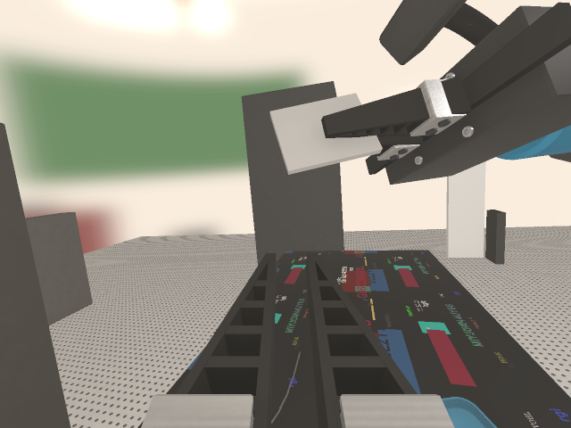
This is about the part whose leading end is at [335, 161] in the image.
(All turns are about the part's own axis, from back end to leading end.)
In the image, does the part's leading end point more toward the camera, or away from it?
Toward

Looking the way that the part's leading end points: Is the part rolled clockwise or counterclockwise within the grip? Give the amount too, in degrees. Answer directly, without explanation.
Clockwise, 10 degrees

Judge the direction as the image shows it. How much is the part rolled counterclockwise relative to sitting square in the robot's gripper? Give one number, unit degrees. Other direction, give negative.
10

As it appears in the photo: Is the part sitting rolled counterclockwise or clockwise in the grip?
Counterclockwise
